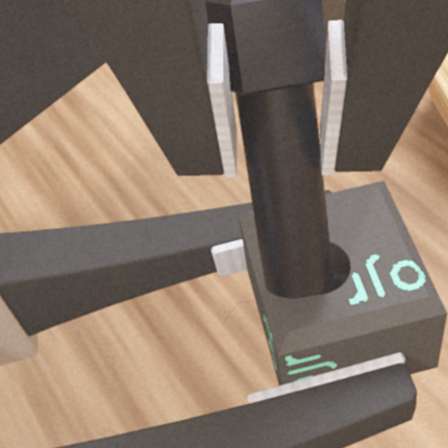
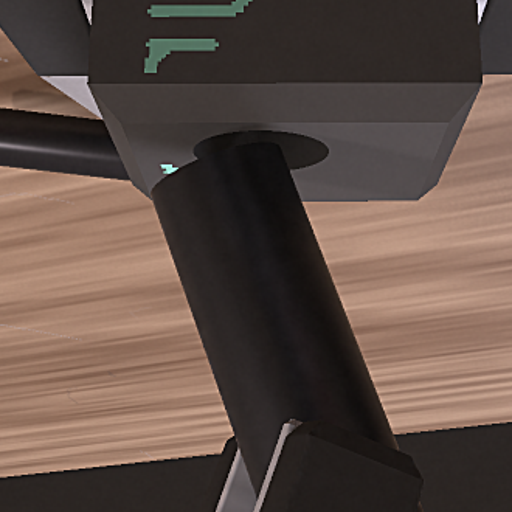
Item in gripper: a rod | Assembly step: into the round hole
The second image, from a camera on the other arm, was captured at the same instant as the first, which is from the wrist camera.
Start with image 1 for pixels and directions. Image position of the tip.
[298, 278]
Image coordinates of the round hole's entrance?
[316, 266]
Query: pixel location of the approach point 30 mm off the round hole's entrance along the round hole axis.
[308, 119]
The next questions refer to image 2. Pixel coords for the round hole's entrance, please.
[261, 152]
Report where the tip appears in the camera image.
[216, 172]
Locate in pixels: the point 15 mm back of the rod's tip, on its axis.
[288, 367]
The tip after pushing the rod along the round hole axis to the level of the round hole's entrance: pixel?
[216, 138]
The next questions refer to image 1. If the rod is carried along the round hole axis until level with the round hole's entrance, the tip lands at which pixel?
[299, 288]
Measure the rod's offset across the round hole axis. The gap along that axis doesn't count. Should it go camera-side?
No.
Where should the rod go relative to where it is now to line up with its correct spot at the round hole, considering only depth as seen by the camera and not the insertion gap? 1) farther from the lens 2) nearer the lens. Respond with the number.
1
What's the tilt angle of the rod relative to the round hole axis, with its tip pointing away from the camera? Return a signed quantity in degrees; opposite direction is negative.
-21
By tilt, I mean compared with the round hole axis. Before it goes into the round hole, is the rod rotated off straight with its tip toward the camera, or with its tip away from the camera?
It's rotated with its tip toward the camera.
